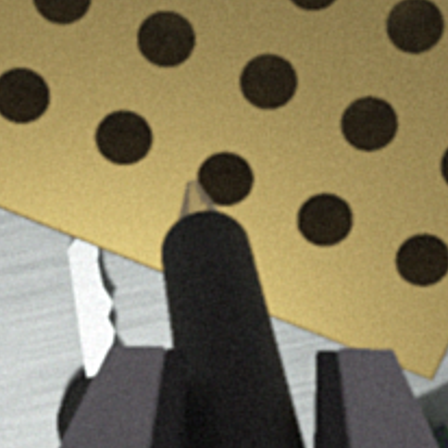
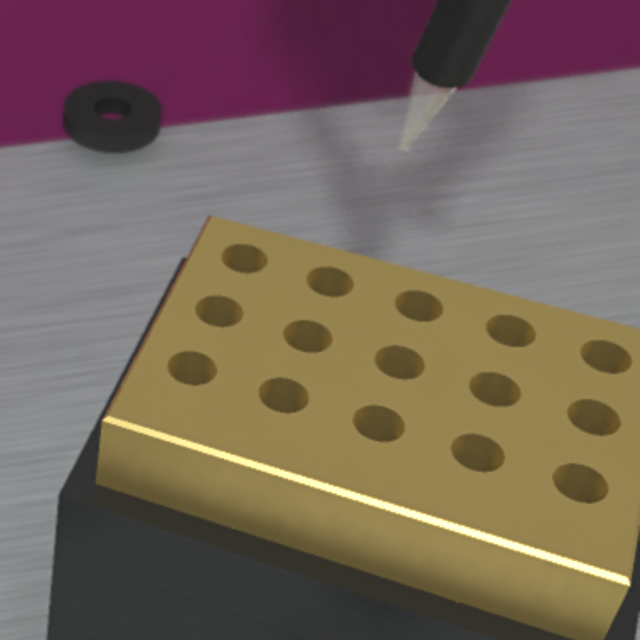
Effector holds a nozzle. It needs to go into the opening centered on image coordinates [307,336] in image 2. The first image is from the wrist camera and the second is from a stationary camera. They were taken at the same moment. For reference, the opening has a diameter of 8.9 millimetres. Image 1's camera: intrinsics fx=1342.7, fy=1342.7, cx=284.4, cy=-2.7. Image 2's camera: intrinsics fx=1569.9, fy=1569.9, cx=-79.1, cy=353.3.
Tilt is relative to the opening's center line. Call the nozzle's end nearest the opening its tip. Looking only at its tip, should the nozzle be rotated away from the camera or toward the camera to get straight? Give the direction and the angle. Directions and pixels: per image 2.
Toward the camera, 3.1°
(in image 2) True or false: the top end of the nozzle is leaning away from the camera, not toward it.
False
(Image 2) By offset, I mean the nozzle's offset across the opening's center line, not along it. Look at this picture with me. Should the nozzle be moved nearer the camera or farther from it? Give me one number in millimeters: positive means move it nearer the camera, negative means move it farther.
-4 mm
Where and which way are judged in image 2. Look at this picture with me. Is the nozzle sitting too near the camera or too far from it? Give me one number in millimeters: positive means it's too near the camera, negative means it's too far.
+4 mm
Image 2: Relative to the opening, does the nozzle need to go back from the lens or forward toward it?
Back from the lens, 4 mm.
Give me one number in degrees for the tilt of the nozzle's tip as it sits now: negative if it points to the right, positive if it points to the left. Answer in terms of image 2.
+9.2°
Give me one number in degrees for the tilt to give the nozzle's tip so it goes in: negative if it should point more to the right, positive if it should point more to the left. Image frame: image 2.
-9.2°
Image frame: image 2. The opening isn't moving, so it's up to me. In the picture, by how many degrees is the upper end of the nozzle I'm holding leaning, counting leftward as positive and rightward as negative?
-9.2°
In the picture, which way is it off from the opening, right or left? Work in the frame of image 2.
right
